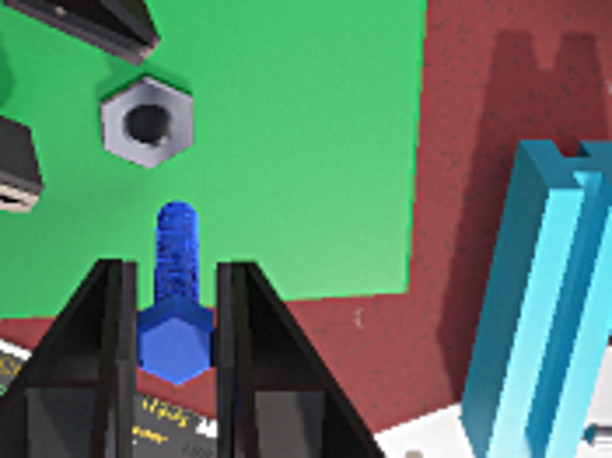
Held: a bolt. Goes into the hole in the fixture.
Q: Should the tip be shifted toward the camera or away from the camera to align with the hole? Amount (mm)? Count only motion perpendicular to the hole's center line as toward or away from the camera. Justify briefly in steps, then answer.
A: Tip at x=177, y=218, hole at x=148, y=125
Gap along the axis ≈ 10.9 mm
Pushed straight in, it lands at x=172, y=178
Its miss has a component of 55.0 px away from the camera
Scale that way ≈ 5.79 px/mm
Offset = 55.0 / 5.79 = 9.5 mm
Answer: Toward, 9.5 mm
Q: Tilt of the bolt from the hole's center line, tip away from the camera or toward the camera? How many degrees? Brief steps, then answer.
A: If it were straight, the bolt would be seen about 33° from end-on
It's seen about 29° from end-on
Its tail end leans 33 - 29 = 4° toward the camera, so its tip points away from the camera
Answer: Away, 4 degrees
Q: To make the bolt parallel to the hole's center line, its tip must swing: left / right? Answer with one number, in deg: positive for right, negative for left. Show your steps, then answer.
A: Tip at x=177, y=218
30 mm back along its center line: x=176, y=337
If it were straight, that would be at x=195, y=352
The difference has a component of 17.1 px left
At about 8.15 px/mm, that's 17.1 / 8.15 = 2.1 mm
Its tail end leans asin(2.1 / 30) = 4° that way, so its tip points right
Answer: -4
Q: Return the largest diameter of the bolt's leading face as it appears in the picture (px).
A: 41 px
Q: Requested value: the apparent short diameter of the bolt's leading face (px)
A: 35 px
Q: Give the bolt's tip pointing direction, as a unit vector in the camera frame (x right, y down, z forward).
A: [0.01, -0.39, 0.92]
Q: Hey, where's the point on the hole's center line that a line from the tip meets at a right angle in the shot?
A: x=152, y=163
